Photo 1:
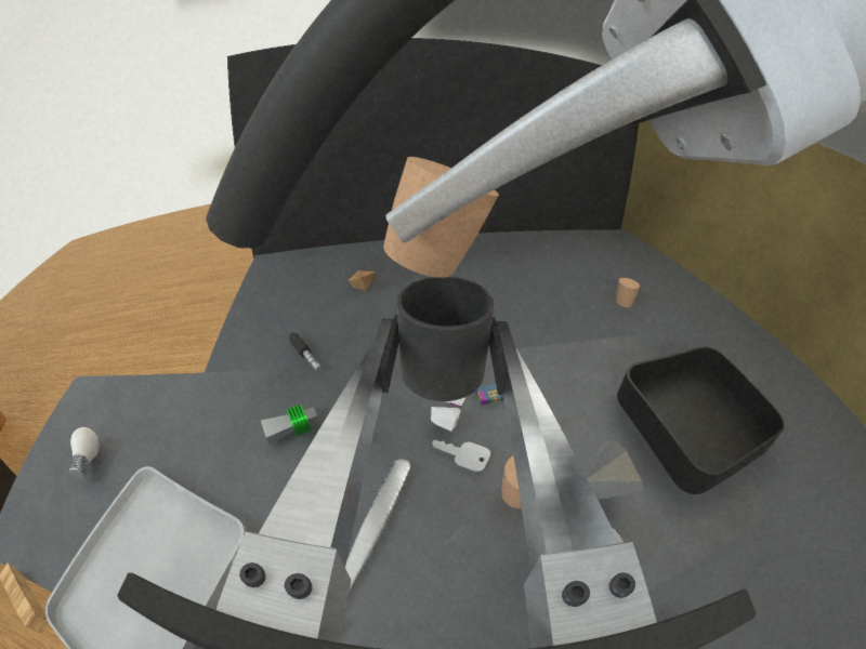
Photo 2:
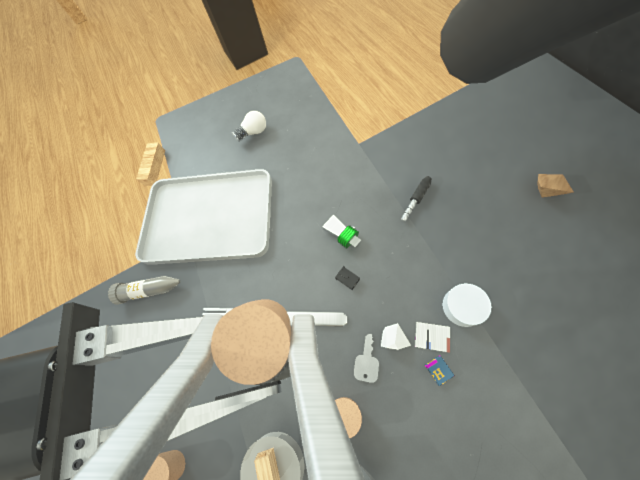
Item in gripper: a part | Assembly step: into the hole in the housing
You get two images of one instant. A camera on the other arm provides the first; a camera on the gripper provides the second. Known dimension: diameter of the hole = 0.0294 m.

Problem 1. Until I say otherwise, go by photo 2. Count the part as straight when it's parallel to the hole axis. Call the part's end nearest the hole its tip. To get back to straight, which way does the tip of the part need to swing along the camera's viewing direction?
Toward the camera
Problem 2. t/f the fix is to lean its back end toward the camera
false
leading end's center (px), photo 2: [264, 325]
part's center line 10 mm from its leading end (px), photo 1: [430, 230]
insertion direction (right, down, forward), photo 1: [-0.02, 0.81, 0.59]
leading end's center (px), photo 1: [419, 257]
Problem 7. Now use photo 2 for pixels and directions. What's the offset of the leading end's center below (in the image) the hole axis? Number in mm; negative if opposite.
-11.6
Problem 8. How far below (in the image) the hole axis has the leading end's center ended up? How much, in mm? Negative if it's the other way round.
-11.6
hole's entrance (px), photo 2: [259, 349]
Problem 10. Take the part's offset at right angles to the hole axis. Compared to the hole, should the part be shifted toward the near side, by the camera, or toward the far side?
Toward the far side, 4.1 mm.
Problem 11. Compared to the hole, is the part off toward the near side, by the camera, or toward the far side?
Toward the near side, 4.1 mm.
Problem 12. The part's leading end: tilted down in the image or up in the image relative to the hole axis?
up
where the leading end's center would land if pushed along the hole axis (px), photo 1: [419, 285]
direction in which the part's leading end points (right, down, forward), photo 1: [-0.37, 0.79, 0.49]
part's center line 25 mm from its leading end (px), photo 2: [253, 340]
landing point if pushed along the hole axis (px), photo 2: [272, 327]
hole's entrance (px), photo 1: [445, 299]
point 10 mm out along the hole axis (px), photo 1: [446, 272]
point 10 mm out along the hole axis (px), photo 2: [252, 349]
